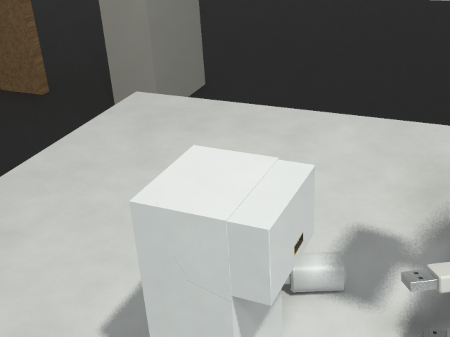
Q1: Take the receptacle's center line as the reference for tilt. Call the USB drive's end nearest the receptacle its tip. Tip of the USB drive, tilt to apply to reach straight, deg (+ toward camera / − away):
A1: -24°

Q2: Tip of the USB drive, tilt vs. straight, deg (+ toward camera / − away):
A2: 24°

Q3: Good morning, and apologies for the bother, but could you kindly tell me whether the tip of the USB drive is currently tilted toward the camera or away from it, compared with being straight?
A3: Toward

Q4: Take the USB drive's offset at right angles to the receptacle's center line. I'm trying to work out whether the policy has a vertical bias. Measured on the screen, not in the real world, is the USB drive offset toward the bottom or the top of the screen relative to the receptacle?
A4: Bottom

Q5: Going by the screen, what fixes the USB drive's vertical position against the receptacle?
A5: Bring it higher

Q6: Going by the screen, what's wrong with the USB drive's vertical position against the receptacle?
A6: It's low

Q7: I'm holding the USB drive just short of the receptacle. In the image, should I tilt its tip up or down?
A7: Up
